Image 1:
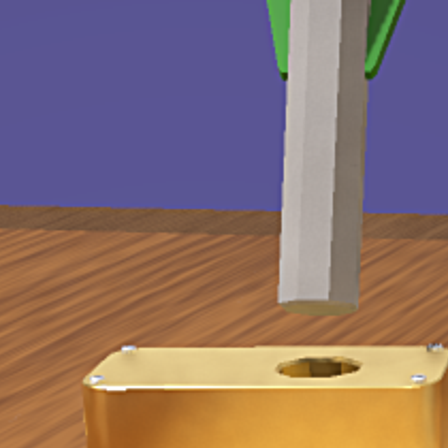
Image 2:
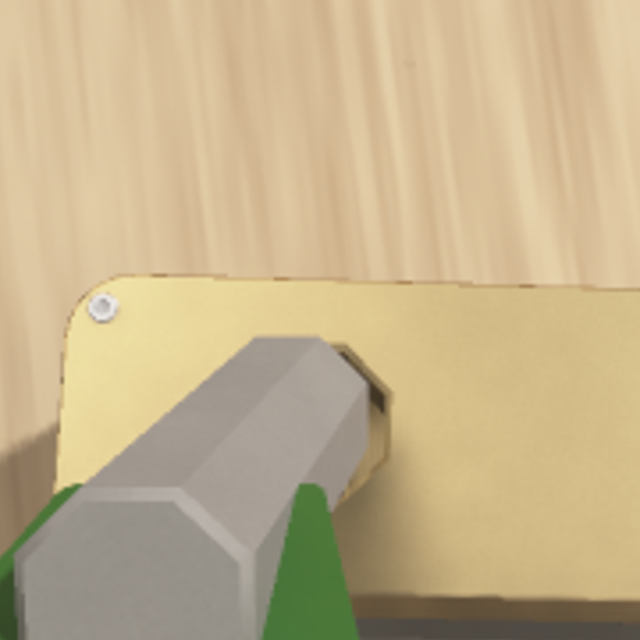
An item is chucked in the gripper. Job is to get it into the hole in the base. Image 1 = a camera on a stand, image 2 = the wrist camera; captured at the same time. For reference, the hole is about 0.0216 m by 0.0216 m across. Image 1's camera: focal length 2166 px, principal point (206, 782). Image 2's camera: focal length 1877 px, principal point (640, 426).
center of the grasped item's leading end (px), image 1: (318, 310)
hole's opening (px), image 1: (318, 367)
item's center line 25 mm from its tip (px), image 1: (322, 216)
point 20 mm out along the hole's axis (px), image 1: (315, 294)
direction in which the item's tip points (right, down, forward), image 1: [-0.04, 1.00, 0.06]
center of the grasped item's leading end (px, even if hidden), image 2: (291, 412)
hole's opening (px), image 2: (307, 423)
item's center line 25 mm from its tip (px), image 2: (260, 450)
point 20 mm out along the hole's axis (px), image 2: (289, 395)
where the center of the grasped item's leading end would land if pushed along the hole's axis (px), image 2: (305, 432)
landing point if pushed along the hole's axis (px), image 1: (320, 365)
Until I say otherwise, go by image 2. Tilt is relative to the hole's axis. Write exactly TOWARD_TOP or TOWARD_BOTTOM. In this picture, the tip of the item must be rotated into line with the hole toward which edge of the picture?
TOWARD_BOTTOM
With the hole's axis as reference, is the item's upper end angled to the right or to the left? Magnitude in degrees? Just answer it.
1° left
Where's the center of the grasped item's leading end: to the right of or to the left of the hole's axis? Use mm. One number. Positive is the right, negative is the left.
-0.3
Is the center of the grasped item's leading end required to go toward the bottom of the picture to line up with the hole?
no
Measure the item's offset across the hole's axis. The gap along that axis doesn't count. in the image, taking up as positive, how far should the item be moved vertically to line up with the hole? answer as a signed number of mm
+1.3 mm
